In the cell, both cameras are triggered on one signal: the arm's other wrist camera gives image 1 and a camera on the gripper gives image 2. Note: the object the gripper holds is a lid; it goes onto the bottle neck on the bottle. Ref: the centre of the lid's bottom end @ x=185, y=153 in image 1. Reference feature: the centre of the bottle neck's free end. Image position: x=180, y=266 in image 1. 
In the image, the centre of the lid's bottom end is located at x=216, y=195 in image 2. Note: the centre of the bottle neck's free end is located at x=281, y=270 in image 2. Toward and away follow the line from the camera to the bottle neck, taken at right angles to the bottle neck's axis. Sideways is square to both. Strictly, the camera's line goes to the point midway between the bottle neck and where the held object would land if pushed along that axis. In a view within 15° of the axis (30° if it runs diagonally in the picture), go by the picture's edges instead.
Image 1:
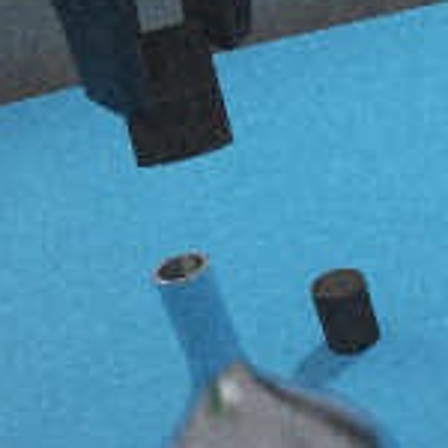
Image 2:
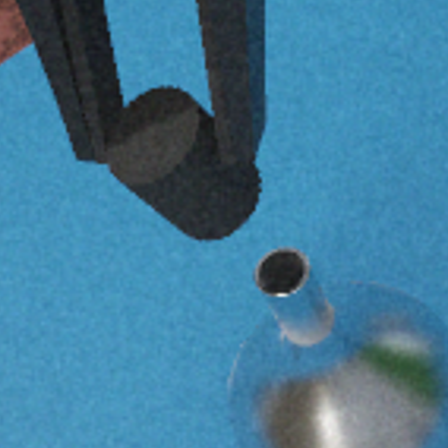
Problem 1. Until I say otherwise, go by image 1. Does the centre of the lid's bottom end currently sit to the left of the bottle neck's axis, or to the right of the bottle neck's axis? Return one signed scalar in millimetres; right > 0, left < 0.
7.4

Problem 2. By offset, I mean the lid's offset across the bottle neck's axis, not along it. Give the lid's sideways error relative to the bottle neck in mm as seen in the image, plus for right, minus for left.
+7.4 mm

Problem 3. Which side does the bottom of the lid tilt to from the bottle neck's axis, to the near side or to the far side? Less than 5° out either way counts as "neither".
Near side

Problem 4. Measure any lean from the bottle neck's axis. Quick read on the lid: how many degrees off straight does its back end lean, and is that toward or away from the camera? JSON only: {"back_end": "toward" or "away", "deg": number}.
{"back_end": "away", "deg": 12.4}

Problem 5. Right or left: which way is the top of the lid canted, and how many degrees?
Right, 2.6 degrees

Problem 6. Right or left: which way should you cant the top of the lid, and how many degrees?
Left, 2.6 degrees
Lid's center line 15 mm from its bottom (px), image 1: x=163, y=67
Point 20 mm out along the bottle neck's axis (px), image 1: x=144, y=166
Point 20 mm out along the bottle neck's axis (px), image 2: x=250, y=208
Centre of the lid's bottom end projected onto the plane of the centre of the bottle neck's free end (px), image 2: x=249, y=256
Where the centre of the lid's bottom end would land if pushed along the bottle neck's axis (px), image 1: x=218, y=251

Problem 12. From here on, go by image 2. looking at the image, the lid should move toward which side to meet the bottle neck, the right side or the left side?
the right side

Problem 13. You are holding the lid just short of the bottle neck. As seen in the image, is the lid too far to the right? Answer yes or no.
No
